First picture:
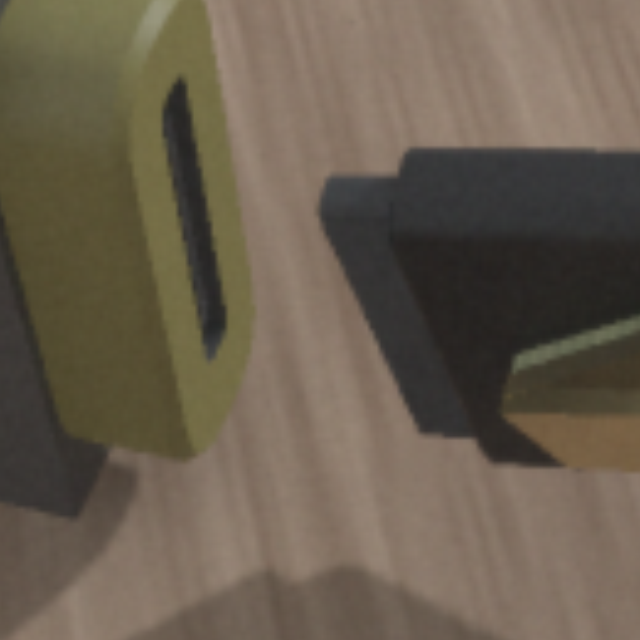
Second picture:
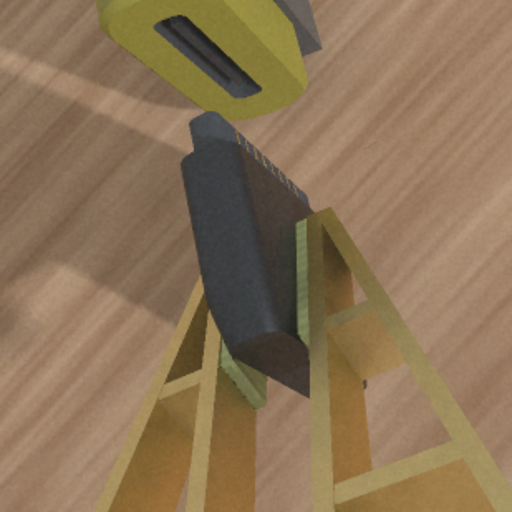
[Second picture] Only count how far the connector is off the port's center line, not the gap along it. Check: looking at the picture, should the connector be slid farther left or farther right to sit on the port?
Farther left

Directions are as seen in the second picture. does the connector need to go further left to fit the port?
yes

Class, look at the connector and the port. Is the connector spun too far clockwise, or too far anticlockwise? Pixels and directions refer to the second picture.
anticlockwise

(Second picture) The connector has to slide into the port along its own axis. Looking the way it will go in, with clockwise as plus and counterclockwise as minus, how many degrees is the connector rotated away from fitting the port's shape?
-4°

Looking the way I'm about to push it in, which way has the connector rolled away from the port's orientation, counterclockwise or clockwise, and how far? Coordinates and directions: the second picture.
Counterclockwise, 4°.

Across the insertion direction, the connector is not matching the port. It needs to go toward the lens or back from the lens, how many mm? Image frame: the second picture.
Toward the lens, 6 mm.

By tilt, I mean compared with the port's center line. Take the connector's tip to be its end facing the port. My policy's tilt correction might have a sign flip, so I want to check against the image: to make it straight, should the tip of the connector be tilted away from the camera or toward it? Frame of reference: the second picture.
The tip should be tilted toward the camera.
